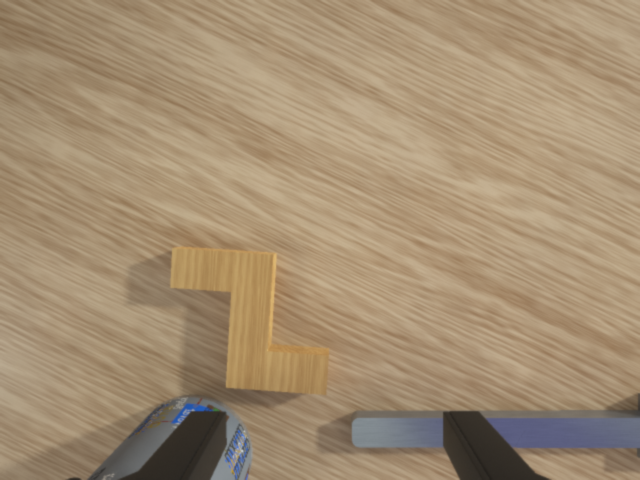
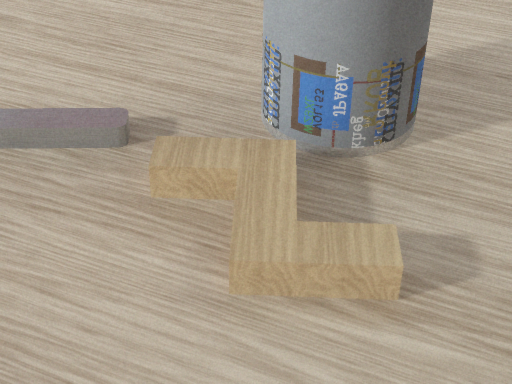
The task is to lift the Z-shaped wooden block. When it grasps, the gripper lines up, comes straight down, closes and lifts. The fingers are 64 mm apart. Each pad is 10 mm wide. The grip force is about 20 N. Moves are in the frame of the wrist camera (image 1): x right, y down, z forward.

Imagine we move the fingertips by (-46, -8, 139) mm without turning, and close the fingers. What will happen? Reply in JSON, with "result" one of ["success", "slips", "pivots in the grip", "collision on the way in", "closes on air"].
{"result": "success"}

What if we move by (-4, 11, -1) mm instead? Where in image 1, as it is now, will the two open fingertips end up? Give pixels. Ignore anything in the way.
(211, 467) and (428, 468)

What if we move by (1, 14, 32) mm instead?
(248, 428) and (422, 429)

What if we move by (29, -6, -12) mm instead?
(325, 423) and (564, 424)

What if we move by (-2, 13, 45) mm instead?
(244, 413) and (405, 413)

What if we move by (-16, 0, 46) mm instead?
(210, 379) and (369, 379)

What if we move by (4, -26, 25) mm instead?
(252, 325) and (434, 324)
